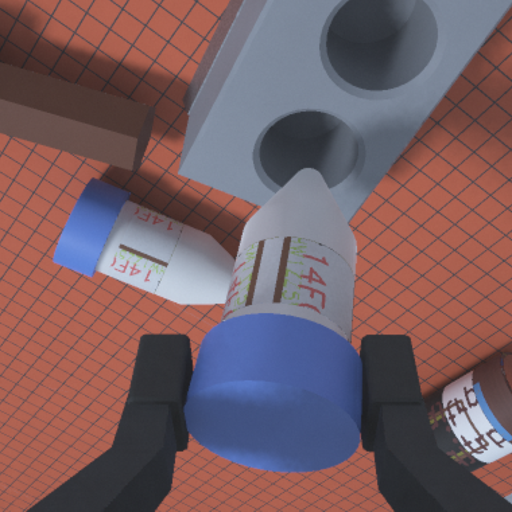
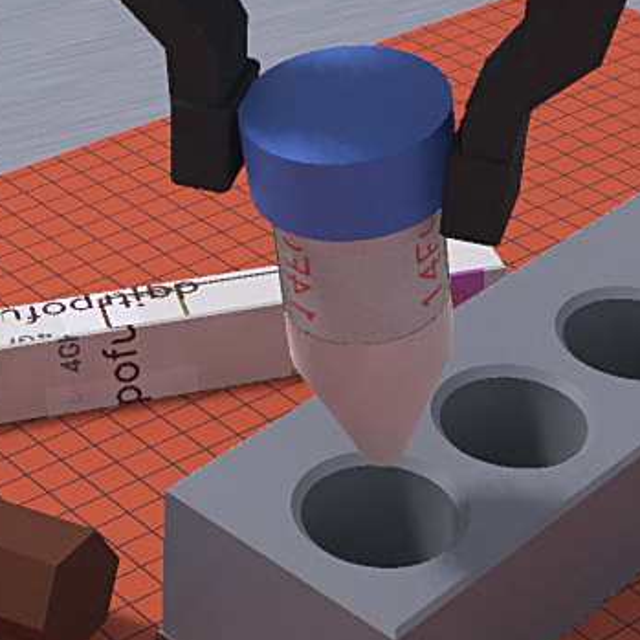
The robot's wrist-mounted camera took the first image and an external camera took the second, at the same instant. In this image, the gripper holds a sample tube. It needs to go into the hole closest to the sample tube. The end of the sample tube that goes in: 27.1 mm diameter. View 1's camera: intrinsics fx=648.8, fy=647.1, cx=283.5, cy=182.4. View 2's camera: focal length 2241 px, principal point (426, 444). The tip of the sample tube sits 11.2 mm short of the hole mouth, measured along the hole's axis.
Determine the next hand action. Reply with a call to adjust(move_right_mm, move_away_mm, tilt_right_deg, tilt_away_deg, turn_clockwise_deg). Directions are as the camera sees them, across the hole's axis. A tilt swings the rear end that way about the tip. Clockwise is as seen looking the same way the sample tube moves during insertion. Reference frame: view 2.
adjust(0.3, -1.2, 9, 3, 0)
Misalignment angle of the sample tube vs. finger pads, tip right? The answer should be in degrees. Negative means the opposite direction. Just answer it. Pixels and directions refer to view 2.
8
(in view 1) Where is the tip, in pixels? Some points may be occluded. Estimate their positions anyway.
(309, 177)
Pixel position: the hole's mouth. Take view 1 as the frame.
(309, 157)
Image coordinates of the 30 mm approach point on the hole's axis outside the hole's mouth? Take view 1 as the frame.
(315, 227)
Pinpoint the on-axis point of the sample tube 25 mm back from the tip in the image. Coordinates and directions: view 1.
(298, 247)
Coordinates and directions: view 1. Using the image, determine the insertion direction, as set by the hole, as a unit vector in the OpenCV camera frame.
[-0.02, -0.60, 0.80]
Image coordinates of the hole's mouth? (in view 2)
(380, 507)
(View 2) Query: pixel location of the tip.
(384, 453)
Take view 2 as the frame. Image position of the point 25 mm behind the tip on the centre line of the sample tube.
(371, 339)
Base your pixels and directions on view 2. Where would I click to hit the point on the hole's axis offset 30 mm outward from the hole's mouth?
(394, 369)
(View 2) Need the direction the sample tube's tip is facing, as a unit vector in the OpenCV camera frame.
[0.07, 0.75, 0.66]
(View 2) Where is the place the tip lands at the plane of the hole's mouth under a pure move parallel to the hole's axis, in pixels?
(379, 503)
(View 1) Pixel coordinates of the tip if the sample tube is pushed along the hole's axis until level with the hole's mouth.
(307, 154)
